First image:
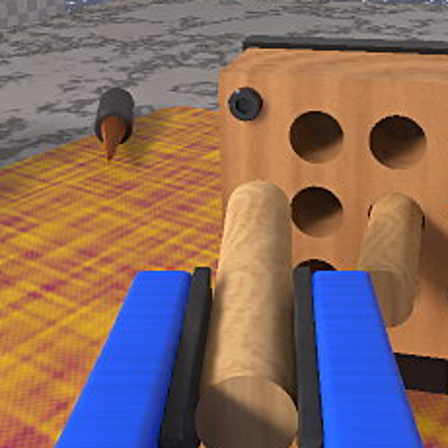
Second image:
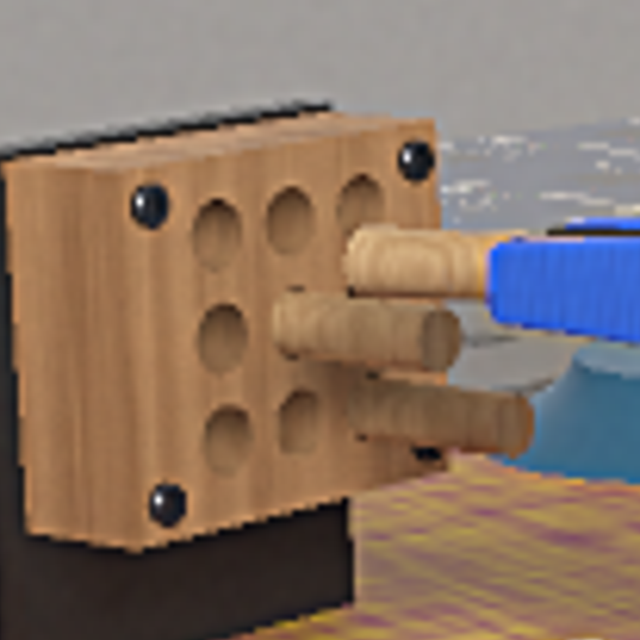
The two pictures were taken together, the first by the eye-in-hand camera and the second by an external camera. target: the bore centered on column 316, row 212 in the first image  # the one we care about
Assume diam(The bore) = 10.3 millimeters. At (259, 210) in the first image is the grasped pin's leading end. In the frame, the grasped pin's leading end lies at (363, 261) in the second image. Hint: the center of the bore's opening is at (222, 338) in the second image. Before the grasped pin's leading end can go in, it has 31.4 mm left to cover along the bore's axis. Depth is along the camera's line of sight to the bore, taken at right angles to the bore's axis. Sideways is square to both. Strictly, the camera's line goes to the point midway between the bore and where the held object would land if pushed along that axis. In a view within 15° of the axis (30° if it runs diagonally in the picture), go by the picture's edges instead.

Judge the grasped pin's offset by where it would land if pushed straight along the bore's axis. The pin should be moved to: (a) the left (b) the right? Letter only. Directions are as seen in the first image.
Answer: b

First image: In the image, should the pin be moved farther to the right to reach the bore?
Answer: Yes

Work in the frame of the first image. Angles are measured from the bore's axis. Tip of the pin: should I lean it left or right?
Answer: Right.

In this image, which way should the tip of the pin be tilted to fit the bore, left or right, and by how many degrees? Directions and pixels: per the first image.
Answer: Right, 12 degrees

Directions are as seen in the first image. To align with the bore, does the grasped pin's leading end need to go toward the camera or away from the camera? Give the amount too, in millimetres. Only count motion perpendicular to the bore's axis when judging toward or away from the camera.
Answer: away, 11.3 mm
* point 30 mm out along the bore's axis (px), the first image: (282, 293)
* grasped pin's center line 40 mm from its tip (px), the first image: (248, 384)
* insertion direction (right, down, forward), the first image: [0.25, -0.20, 0.95]
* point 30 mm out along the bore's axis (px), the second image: (376, 356)
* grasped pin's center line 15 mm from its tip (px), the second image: (459, 266)
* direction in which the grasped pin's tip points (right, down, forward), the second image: [-0.90, -0.07, 0.43]
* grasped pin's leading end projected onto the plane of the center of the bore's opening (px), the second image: (201, 245)
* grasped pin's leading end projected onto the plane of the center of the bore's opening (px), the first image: (299, 141)

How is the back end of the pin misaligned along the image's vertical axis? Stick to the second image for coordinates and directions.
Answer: Tilted up

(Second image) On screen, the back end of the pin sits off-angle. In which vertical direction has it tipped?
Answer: Up
